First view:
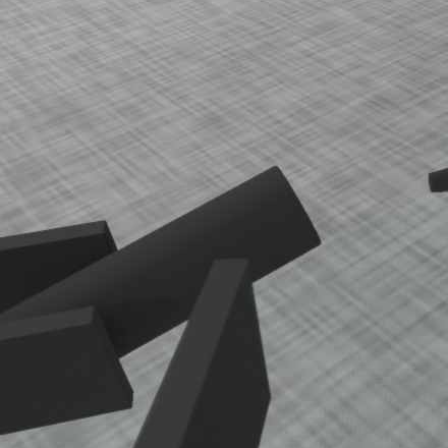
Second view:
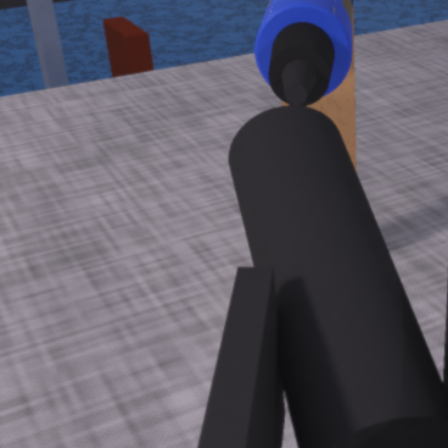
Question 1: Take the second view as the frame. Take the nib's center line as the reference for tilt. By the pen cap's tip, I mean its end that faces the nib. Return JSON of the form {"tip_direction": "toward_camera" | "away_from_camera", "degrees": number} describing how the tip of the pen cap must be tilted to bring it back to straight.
{"tip_direction": "away_from_camera", "degrees": 11}
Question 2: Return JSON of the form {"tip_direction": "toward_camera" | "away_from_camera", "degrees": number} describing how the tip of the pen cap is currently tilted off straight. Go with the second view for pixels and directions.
{"tip_direction": "toward_camera", "degrees": 11}
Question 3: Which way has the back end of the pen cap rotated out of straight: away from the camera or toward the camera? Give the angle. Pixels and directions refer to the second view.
Away from the camera, 11°
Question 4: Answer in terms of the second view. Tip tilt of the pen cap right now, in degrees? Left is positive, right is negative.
+17°
